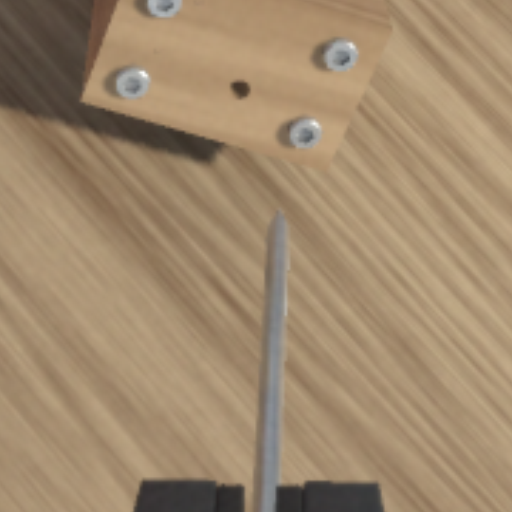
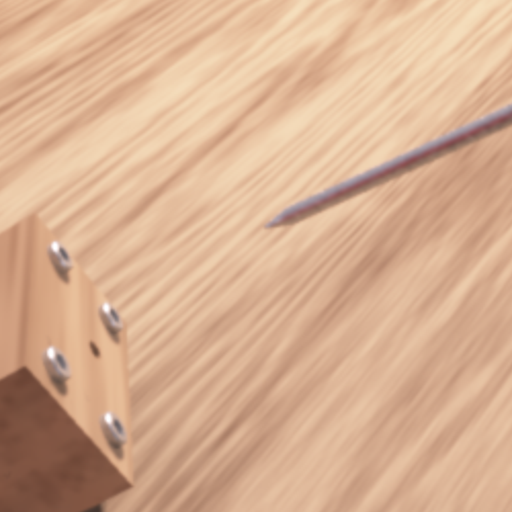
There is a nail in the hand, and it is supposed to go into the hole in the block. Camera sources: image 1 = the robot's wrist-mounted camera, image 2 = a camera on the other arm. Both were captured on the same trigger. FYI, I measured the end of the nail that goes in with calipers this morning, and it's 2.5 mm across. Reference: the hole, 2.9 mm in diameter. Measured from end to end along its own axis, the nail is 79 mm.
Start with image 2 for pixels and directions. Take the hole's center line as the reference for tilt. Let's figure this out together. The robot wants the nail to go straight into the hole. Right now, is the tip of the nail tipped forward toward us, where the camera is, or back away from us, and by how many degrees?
Back away from us, 3 degrees.
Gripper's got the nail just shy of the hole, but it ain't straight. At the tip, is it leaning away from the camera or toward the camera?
Away
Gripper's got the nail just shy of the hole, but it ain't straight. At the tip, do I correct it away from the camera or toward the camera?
Toward
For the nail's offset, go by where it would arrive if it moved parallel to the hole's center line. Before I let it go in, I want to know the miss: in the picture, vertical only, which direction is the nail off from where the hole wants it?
Up
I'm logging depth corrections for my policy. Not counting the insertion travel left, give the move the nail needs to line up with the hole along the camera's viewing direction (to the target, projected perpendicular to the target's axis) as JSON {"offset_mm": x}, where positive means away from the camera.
{"offset_mm": -1.1}
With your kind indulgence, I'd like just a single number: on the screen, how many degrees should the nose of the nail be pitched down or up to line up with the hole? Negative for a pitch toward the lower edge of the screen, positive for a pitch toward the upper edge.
-4°
